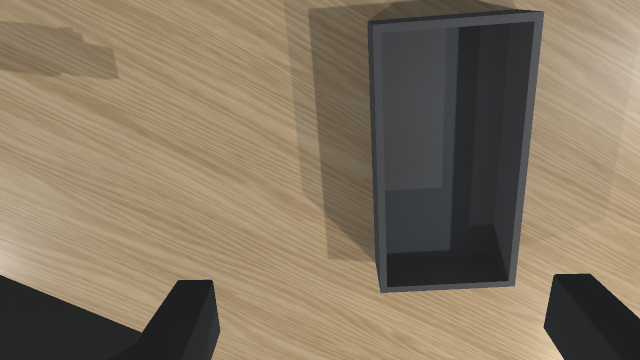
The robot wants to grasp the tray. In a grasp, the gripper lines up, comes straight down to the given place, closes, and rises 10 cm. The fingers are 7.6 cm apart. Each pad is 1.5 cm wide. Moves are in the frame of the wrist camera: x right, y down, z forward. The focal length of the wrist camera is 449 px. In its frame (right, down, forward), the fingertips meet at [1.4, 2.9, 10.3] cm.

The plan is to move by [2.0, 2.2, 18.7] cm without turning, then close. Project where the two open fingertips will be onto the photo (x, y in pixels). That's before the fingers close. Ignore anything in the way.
[313, 259] and [431, 257]

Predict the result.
A finger hits the tray on the way in.

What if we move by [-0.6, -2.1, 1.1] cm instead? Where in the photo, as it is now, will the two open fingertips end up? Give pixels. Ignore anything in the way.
[203, 212] and [502, 206]
